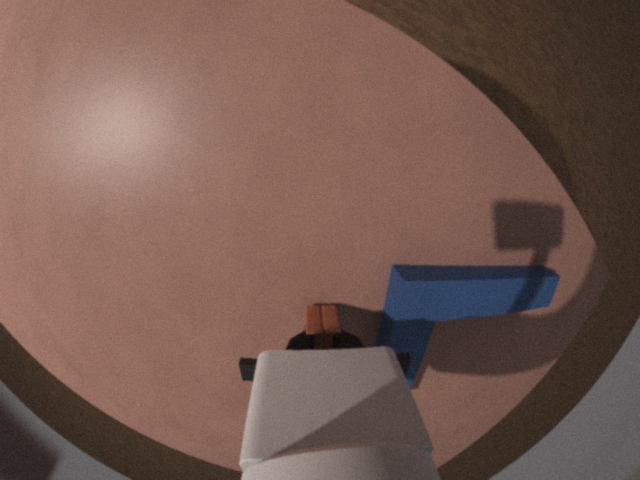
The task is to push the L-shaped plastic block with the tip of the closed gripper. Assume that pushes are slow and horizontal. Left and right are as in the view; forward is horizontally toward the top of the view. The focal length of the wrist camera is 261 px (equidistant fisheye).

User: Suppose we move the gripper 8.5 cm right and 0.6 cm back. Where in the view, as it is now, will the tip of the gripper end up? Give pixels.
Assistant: (437, 313)

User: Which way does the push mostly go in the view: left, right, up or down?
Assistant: right

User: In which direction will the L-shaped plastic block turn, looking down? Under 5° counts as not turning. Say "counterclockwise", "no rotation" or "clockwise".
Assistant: no rotation
